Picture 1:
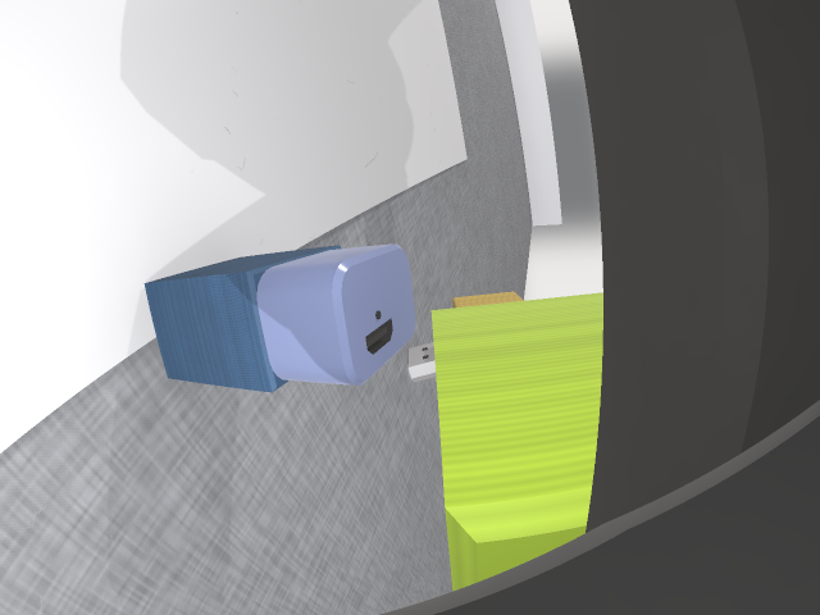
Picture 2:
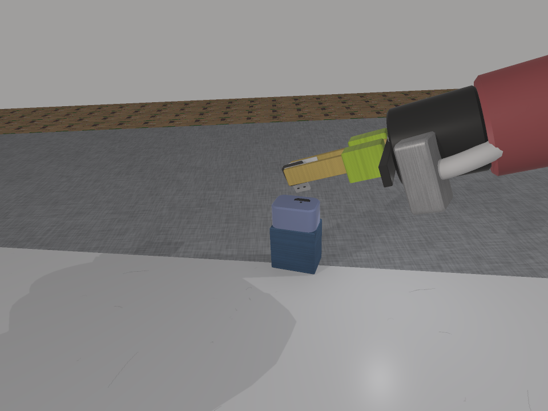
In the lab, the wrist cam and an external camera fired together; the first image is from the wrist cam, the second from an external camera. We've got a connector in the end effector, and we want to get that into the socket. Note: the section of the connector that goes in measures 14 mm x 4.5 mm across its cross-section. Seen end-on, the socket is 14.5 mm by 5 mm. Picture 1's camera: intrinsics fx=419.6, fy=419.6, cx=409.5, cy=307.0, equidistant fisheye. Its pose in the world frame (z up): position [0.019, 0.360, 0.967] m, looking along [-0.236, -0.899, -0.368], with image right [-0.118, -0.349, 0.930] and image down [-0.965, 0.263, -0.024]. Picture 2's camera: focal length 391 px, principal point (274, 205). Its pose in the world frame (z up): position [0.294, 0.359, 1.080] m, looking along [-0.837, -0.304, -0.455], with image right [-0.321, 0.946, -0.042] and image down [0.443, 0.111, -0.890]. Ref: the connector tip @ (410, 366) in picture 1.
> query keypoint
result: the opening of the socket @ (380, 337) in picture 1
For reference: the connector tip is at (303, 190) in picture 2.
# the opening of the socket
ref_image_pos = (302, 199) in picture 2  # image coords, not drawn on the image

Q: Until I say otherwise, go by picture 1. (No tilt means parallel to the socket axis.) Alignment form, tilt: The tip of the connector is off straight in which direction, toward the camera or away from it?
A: The tip is off straight by 17° toward the camera.
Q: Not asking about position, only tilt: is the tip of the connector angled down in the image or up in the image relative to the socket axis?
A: Down
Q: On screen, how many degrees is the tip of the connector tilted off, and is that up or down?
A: 16°, down
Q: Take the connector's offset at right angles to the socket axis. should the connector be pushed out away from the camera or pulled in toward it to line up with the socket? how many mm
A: pulled in toward the camera, 3.3 mm
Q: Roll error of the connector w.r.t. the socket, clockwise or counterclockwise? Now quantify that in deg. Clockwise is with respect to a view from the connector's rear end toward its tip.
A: Clockwise, 1°
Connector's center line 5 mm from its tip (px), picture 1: (430, 361)
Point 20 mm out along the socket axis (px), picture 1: (464, 337)
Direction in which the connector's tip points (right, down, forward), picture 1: [-0.96, 0.26, 0.06]
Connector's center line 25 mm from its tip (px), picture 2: (292, 167)
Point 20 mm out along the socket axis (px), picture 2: (302, 179)
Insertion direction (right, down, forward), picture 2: [0.04, 0.89, 0.45]
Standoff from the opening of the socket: 6.2 mm
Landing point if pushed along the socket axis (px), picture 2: (303, 196)
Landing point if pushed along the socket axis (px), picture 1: (386, 365)
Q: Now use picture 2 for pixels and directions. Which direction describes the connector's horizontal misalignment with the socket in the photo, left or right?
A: Right
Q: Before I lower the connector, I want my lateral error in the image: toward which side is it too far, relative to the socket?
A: The right.
